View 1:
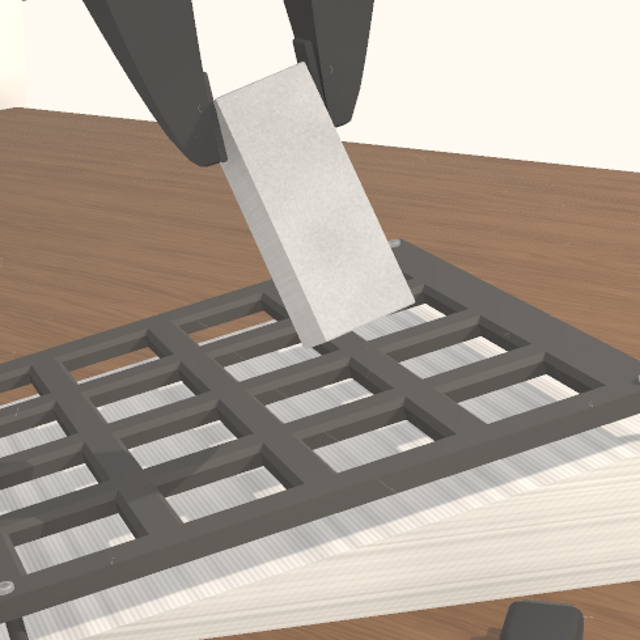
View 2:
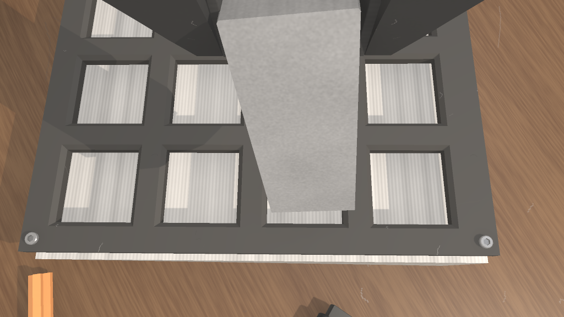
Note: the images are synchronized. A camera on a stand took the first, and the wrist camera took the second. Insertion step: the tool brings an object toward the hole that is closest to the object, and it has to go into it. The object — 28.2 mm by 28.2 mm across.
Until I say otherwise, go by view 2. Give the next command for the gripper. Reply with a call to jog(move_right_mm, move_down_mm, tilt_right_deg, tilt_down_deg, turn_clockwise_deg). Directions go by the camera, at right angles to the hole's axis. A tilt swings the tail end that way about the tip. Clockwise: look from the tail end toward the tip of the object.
jog(-1.8, -5.2, 6, 21, 0)
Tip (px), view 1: (359, 326)
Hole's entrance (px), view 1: (371, 433)
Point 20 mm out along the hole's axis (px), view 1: (357, 372)
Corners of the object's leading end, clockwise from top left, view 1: (306, 349), (388, 312), (414, 303), (327, 341)
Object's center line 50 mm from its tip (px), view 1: (287, 170)
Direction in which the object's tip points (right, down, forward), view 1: [0.40, 0.91, -0.10]
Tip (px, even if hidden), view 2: (312, 177)
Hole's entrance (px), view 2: (304, 185)
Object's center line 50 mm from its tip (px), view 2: (299, 70)
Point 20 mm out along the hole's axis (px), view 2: (305, 174)
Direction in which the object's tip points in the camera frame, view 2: [0.12, 0.60, 0.79]
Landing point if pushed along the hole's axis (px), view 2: (308, 196)
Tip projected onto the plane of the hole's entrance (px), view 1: (383, 437)
